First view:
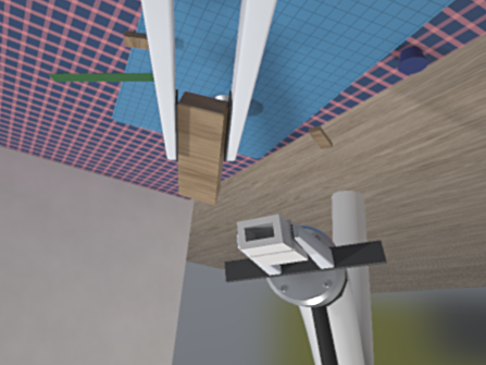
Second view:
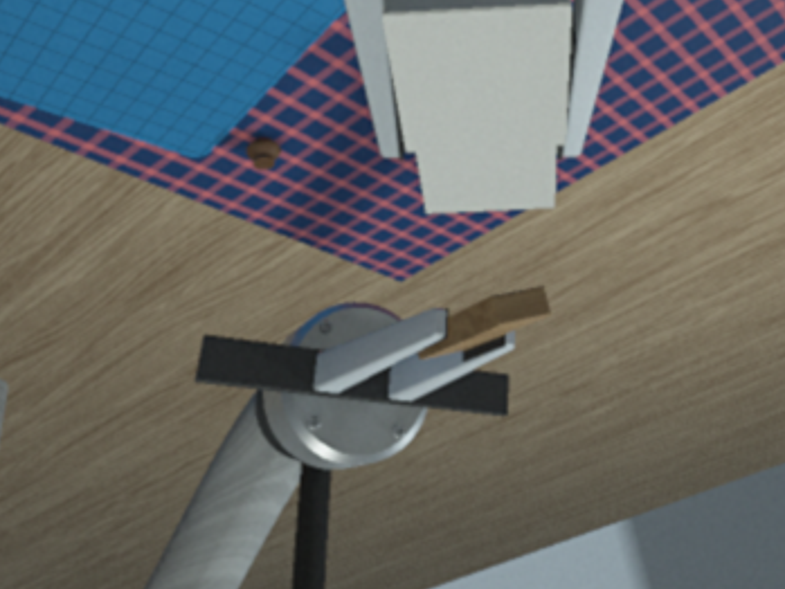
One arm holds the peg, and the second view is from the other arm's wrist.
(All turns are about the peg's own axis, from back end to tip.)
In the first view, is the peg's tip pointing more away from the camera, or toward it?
away

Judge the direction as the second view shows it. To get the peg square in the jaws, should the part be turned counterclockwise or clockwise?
clockwise

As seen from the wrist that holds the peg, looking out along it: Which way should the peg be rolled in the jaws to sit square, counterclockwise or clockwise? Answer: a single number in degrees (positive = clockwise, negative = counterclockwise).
-18
